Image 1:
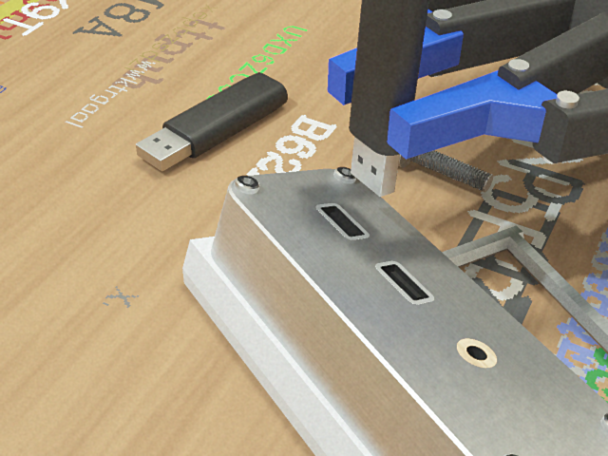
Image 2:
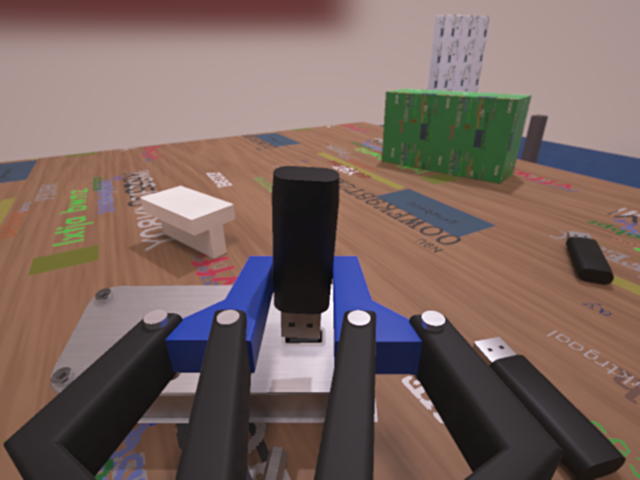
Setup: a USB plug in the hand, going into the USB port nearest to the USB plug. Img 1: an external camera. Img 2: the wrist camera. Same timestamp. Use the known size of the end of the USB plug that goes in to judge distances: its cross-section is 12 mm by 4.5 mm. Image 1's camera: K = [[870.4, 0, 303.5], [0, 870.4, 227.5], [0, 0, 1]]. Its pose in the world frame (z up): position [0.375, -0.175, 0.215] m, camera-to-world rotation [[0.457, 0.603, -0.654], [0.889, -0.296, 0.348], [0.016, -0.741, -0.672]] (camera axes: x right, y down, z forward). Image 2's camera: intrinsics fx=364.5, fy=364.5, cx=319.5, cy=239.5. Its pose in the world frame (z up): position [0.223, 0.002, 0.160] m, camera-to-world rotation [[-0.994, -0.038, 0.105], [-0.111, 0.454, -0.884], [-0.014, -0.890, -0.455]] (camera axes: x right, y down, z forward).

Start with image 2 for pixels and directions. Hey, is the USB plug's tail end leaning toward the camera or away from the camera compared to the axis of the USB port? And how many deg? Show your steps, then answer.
If it were straight, the USB plug would be seen about 31° from end-on
It's seen about 43° from end-on
Its tail end leans 43 - 31 = 12° away from the camera, so its leading end points toward the camera
Final answer: 12° away
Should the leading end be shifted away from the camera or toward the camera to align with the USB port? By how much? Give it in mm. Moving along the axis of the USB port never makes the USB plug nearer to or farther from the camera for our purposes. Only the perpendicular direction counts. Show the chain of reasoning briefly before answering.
Image 2: leading end at (300, 332), USB port at (303, 336)
Image 1: leading end at (372, 183), USB port at (342, 221)
Let g be the gap along the axis, d the offset away from image 2's camera, and s the offset to the right in image 2
s ≈ -0.9 mm
In image 2 it looks 1.1 mm out along the axis: 0.5 g + 0.86 d + 0.01 s = 1.1
In image 1 it looks 11.0 mm out along the axis: 0.87 g - 0.4 d + 0.29 s = 11.0
Solving: g = 10.7 mm, d = -4.9 mm
Final answer: 4.9 mm away
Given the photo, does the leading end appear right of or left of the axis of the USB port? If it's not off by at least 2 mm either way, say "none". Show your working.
Leading end at (300, 332), USB port at (303, 336)
Gap along the axis ≈ 10.7 mm
Pushed straight in, it lands at (302, 349)
Its miss has a component of 2.7 px left
Scale that way ≈ 2.97 px/mm
Offset = 2.7 / 2.97 = 0.9 mm
Final answer: none
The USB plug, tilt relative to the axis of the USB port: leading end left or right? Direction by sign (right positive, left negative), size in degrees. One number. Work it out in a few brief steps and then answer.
Leading end at (300, 332)
50 mm back along its center line: (306, 184)
If it were straight, that would be at (288, 210)
The difference has a component of 21.0 px right
At about 4.43 px/mm, that's 21.0 / 4.43 = 4.7 mm
Its tail end leans asin(4.7 / 50) = 5° that way, so its leading end points left
Final answer: -5
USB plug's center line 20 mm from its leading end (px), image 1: (381, 108)
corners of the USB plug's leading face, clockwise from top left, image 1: (350, 173), (364, 168), (395, 192), (379, 197)
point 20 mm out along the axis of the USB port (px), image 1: (368, 150)
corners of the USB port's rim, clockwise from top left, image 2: (285, 329), (322, 329), (322, 343), (284, 343)
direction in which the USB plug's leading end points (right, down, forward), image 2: [-0.05, 0.84, 0.54]
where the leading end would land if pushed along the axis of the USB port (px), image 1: (358, 219)
